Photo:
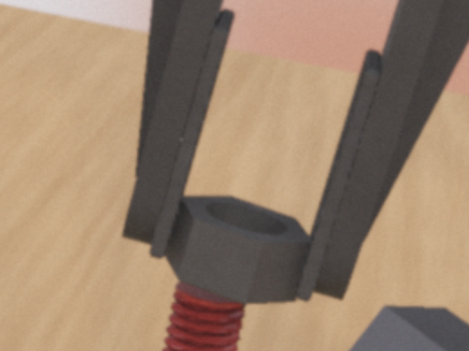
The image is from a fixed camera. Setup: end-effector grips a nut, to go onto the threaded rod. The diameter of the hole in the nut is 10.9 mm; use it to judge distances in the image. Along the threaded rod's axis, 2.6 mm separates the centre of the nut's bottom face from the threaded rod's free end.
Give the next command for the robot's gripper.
Tilt the nut's upper end 5° left, pivoting on its bottom. Shift the nut 2 mm left and 2 mm away from the camera. Then push it straight on.
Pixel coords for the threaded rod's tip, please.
(211, 290)
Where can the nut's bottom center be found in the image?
(228, 279)
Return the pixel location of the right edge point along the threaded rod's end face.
(248, 297)
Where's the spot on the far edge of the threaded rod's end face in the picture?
(214, 279)
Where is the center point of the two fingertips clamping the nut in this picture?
(232, 264)
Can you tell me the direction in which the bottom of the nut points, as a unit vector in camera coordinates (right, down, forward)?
[-0.24, 0.92, 0.32]
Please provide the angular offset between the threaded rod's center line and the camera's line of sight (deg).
72°
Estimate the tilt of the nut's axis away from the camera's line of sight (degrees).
73°
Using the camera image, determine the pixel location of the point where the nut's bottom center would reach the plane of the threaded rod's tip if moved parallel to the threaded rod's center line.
(224, 298)
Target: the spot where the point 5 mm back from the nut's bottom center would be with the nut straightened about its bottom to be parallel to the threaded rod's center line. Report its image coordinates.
(235, 242)
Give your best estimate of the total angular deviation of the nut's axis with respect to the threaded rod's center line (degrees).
5°
